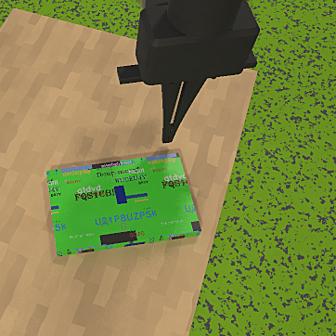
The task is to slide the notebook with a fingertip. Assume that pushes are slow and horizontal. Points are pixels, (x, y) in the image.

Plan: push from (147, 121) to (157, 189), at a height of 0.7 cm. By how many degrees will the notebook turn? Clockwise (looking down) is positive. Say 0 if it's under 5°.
19
